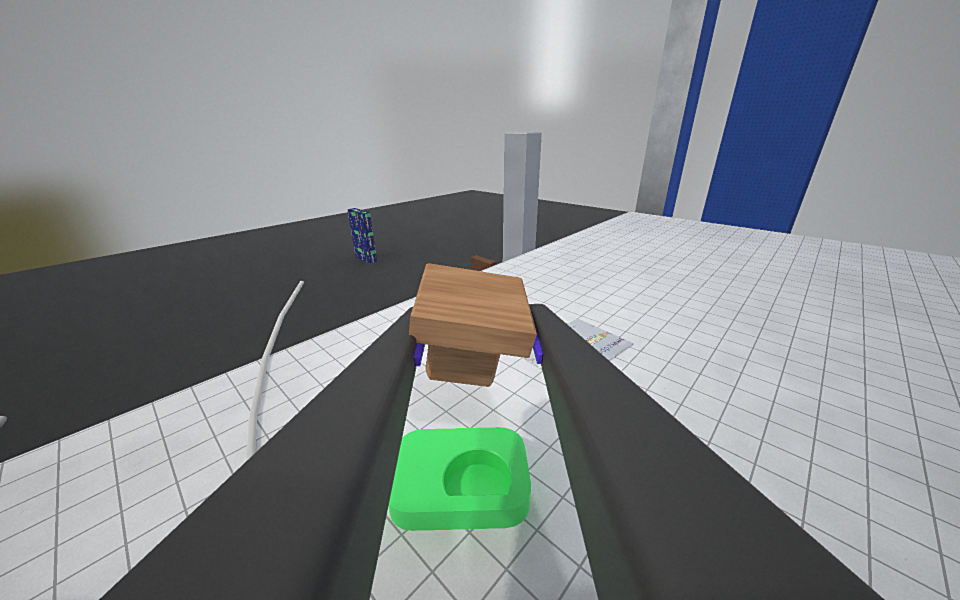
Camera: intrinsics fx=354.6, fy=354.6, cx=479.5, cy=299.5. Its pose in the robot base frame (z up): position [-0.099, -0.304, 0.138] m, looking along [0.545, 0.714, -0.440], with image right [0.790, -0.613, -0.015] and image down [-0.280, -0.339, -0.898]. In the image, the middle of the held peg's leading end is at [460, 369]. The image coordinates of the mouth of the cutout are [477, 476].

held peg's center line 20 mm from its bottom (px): [467, 331]
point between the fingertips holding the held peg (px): [477, 308]
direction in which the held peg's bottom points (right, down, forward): [-0.17, 0.86, 0.48]
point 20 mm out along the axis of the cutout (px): [476, 444]
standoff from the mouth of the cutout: 47.3 mm
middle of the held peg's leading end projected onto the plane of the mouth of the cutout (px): [464, 448]
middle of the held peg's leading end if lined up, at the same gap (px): [475, 393]
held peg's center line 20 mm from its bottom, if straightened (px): [458, 329]
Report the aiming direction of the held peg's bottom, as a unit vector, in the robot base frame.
[-0.11, 0.16, -0.98]
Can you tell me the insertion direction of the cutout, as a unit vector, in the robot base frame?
[0.00, 0.00, -1.00]
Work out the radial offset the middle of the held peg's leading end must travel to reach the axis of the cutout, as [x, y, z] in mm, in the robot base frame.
[-4.2, -15.8, 0.0]
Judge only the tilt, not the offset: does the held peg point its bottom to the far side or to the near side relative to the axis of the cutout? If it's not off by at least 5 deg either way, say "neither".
neither
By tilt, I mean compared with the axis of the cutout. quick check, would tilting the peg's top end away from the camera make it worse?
no
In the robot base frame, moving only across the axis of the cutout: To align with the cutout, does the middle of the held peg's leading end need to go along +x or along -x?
-x
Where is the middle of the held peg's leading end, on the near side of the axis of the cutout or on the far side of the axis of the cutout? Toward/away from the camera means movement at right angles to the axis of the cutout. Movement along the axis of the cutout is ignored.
far side
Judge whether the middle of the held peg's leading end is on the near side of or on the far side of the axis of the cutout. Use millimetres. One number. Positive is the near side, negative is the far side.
-15.4
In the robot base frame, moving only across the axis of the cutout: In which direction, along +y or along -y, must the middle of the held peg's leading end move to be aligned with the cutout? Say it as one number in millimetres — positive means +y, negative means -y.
-15.8
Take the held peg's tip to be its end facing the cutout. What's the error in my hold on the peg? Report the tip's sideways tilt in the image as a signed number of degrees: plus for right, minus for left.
-11°
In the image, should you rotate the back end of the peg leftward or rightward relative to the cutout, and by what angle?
Leftward, 11°
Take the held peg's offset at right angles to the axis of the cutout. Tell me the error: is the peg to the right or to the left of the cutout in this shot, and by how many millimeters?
To the left, 5.5 millimeters
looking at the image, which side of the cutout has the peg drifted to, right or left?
left
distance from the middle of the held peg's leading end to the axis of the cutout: 16.3 mm
